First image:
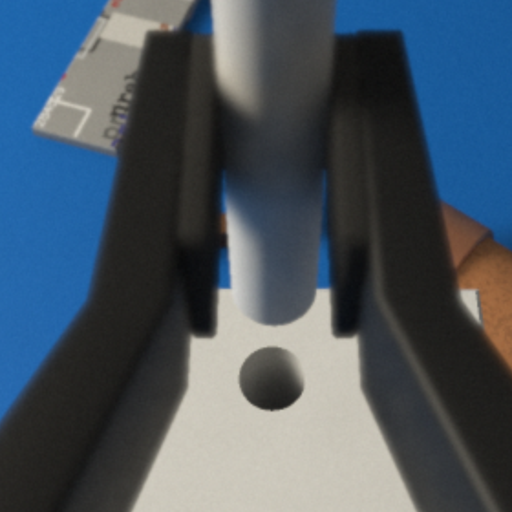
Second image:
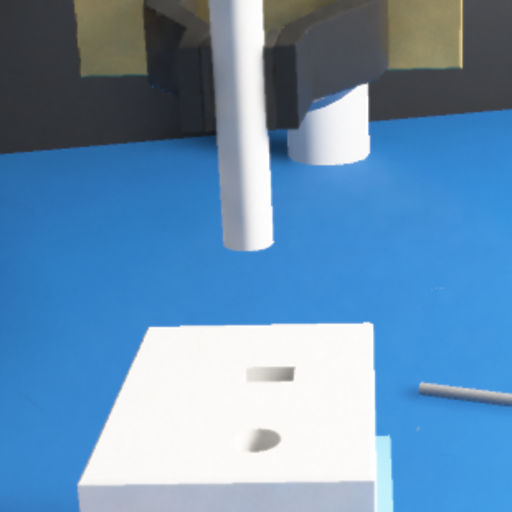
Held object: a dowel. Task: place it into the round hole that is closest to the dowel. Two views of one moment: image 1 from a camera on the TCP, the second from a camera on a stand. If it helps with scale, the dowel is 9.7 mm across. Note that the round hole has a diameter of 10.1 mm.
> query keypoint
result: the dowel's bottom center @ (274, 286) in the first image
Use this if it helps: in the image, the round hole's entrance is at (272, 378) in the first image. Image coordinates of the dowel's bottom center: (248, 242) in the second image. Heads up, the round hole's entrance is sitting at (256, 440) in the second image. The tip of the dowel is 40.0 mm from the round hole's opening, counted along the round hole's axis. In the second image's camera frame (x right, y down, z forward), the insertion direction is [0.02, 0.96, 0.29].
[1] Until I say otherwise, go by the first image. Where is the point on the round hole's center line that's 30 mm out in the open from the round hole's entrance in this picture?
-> (271, 279)

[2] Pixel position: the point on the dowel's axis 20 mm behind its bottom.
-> (274, 188)

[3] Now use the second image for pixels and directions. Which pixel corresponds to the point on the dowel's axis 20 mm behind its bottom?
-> (243, 144)

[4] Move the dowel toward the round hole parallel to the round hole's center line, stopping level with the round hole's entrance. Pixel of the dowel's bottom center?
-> (258, 424)

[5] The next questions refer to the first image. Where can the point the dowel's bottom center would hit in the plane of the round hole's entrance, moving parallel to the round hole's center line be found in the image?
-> (274, 420)

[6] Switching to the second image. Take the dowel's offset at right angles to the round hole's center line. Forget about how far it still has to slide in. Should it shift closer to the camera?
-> Yes

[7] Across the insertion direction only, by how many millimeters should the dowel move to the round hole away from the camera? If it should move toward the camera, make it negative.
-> -6.4 mm
